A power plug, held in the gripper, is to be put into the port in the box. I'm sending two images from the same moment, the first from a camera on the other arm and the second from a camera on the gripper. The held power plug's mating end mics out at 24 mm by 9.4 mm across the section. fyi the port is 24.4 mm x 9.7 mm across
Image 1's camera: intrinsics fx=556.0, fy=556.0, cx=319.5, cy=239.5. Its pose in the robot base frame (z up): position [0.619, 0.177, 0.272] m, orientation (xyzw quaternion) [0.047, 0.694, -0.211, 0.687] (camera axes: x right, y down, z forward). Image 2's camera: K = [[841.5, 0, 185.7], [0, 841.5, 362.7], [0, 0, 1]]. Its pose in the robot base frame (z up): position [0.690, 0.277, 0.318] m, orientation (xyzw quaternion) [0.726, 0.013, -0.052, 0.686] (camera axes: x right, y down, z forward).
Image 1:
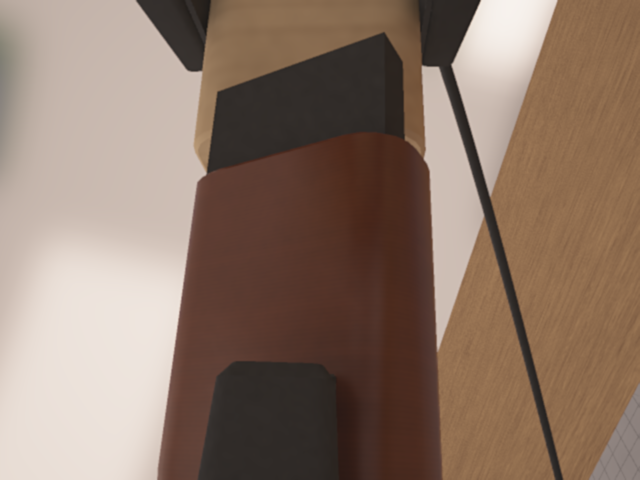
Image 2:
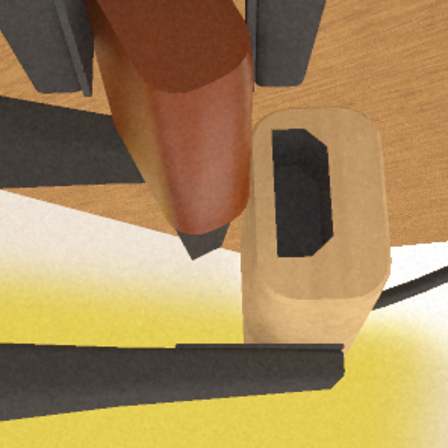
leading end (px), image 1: (313, 84)
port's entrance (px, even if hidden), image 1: (320, 159)
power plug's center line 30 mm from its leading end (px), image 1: (301, 309)
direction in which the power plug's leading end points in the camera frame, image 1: [0.04, -0.92, 0.38]
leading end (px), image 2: (185, 192)
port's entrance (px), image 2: (302, 191)
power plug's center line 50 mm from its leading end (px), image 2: (159, 3)
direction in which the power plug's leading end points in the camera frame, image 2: [0.06, 0.24, 0.97]
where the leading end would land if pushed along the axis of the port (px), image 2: (185, 193)
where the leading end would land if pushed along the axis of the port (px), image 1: (313, 82)

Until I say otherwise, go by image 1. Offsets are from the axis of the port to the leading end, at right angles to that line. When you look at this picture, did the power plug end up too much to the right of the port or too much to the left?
left

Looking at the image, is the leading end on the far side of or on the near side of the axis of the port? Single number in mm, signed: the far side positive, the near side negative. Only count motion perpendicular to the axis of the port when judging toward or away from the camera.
-20.3

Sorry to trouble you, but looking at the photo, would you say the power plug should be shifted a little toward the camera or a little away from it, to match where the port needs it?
away

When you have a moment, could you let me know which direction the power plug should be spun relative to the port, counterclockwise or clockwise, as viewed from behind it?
Clockwise

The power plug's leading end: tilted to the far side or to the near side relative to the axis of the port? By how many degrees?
far side, 1°
